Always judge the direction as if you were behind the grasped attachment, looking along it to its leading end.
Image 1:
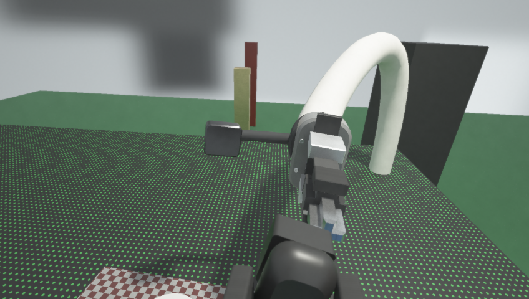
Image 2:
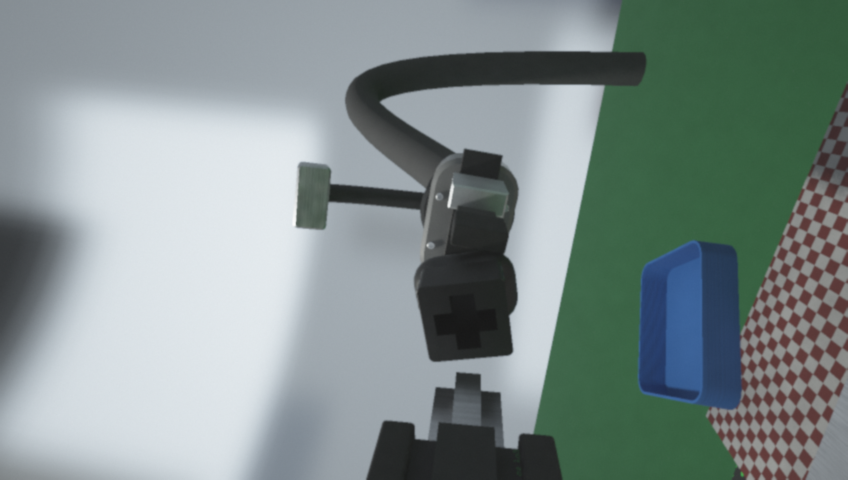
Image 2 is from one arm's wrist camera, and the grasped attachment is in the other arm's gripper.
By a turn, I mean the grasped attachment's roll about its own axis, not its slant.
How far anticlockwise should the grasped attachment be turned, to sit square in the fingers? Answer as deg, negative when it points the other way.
19

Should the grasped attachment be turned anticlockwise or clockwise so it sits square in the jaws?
anticlockwise
